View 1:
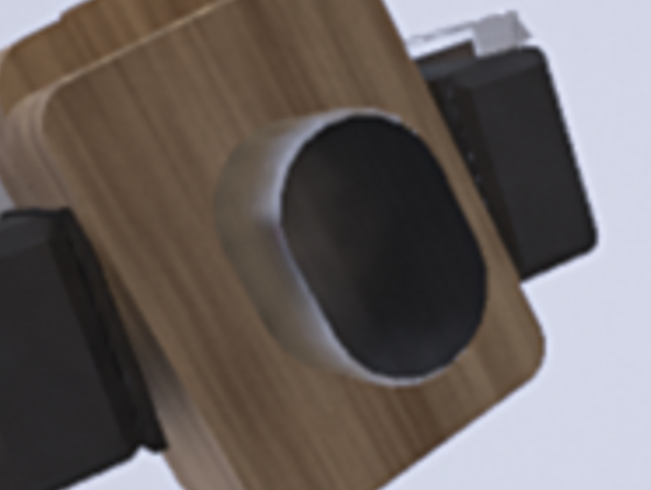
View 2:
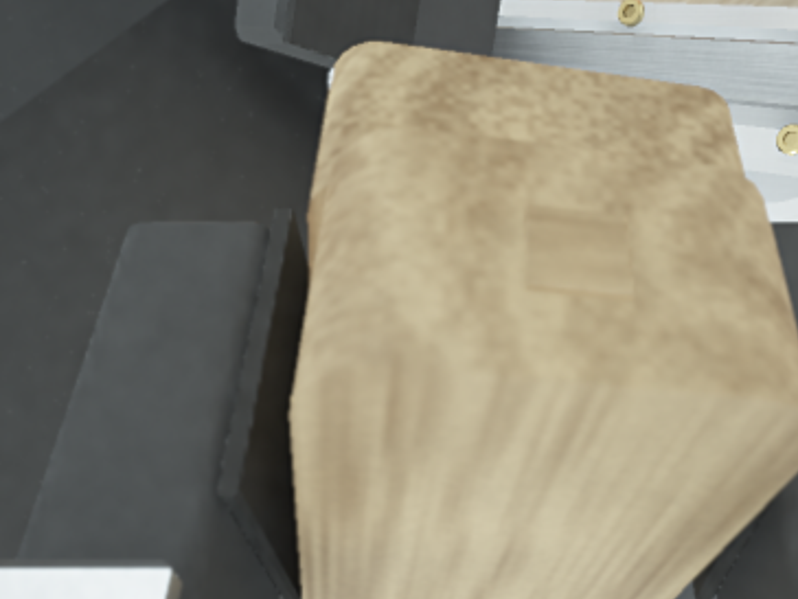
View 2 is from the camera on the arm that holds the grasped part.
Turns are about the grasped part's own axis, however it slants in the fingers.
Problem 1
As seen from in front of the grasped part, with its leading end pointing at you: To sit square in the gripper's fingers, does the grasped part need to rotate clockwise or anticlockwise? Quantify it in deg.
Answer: Clockwise, 9 degrees
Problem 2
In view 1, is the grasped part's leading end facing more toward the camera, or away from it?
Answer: Toward
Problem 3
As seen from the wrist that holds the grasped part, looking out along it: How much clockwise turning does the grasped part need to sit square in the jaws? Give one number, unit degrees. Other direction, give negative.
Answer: -9
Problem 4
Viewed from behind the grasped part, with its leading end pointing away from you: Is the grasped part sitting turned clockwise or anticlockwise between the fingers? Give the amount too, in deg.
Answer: Clockwise, 9 degrees
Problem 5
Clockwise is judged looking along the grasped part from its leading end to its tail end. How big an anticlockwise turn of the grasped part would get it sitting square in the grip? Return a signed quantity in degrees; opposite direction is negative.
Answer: -9
